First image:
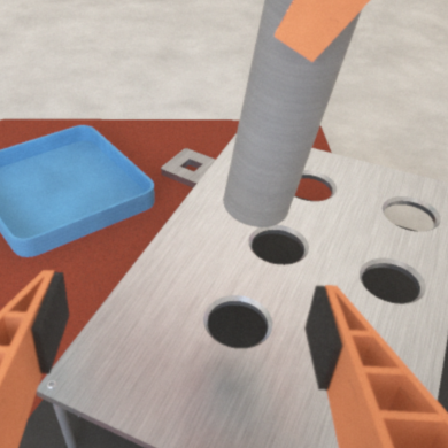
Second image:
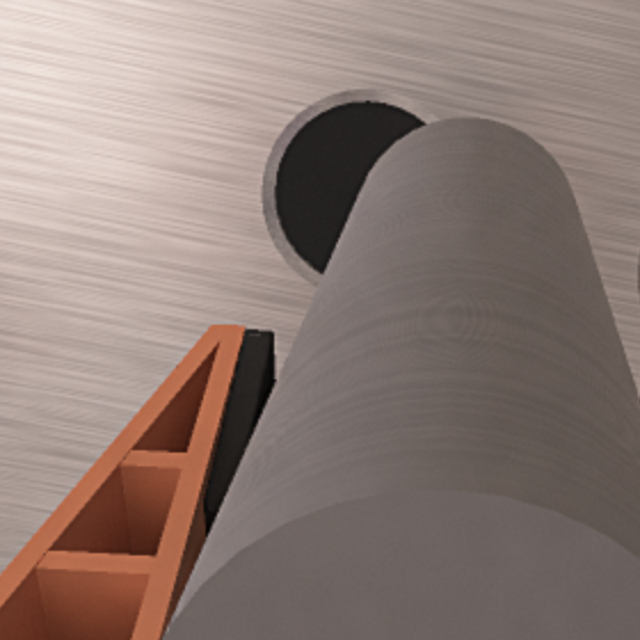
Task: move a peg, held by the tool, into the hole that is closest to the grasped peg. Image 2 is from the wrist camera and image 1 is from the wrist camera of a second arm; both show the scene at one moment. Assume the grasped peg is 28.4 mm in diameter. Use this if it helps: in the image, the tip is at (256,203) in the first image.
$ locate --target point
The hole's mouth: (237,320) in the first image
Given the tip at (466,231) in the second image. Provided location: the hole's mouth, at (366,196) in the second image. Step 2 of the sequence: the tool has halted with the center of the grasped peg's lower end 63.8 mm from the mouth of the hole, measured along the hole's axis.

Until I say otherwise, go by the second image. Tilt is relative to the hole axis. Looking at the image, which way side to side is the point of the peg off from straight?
Right
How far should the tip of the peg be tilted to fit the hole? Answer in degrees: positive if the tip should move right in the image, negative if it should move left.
-4°
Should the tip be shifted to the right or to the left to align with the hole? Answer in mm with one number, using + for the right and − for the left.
-12
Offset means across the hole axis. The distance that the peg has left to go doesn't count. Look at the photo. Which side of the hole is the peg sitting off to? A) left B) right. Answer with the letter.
B
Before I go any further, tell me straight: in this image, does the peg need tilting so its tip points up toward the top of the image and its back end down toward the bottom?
No
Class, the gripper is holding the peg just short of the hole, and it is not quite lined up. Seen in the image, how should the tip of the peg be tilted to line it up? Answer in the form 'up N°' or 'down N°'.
down 5°
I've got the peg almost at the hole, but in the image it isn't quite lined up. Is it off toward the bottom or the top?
top
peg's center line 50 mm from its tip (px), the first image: (287,94)
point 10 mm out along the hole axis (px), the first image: (240,308)
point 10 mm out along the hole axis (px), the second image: (366,202)
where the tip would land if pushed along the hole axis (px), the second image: (440,187)
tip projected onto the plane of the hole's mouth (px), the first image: (239,302)
